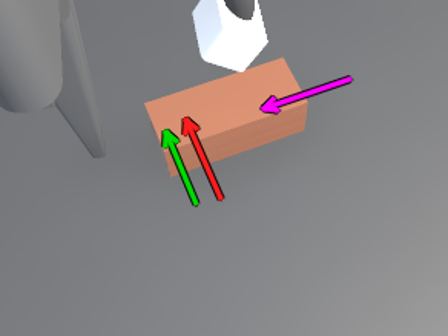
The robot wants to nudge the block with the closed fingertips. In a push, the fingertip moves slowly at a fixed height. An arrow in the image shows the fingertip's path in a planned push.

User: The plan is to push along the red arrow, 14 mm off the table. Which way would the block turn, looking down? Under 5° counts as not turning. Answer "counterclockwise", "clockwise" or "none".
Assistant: clockwise
